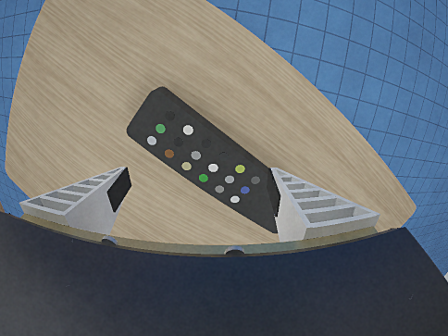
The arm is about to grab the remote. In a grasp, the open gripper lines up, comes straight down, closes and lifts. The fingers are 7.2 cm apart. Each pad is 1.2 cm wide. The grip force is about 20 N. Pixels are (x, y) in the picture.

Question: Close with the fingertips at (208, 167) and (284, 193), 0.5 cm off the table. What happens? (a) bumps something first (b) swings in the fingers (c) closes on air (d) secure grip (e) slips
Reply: a
